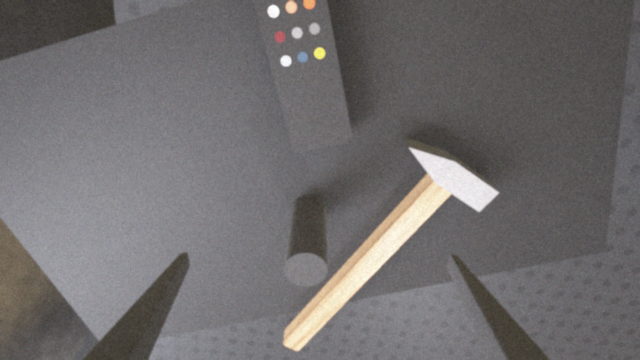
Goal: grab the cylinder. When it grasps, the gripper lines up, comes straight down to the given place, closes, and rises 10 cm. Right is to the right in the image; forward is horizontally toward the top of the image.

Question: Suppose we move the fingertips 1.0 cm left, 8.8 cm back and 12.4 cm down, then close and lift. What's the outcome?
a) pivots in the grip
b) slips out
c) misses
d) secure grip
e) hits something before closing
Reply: d
